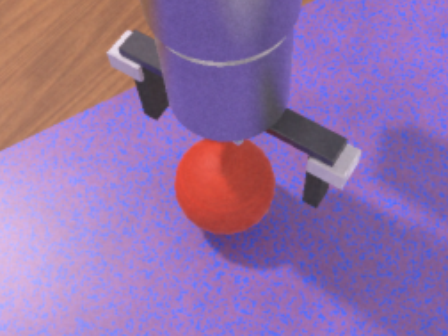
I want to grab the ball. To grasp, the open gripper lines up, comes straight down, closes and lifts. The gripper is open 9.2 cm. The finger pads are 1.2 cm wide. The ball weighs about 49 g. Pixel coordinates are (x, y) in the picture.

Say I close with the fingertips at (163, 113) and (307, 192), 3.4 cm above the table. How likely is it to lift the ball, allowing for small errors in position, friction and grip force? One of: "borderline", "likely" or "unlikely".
borderline
